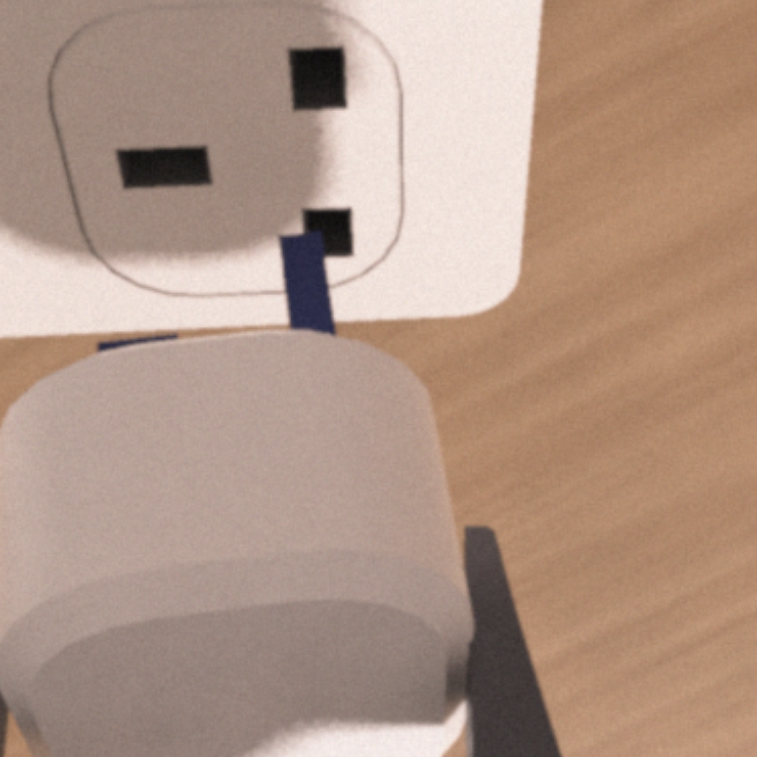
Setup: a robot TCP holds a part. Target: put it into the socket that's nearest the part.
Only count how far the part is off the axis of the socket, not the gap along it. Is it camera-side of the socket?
No.

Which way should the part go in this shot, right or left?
It should go right.

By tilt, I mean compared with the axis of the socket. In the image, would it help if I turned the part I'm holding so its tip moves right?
Yes
